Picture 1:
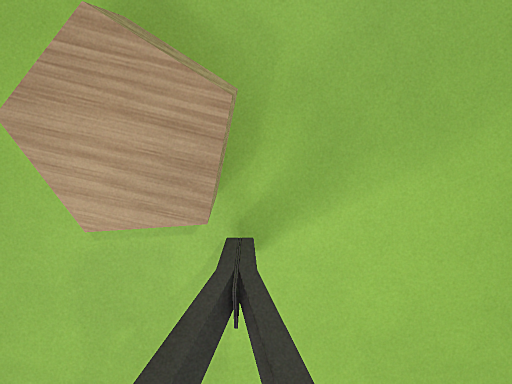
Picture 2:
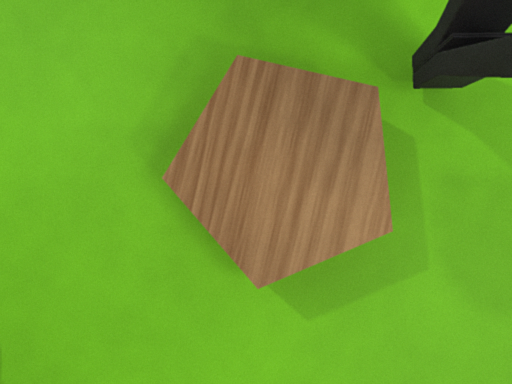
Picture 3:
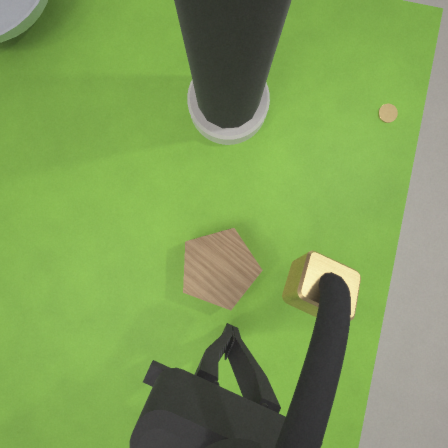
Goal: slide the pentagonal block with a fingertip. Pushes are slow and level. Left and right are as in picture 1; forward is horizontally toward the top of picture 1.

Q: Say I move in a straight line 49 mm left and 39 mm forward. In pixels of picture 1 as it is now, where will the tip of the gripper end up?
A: [133, 184]

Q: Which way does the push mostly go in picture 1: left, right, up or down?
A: left

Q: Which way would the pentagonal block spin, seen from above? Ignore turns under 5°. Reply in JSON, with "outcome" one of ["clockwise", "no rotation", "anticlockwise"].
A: {"outcome": "clockwise"}
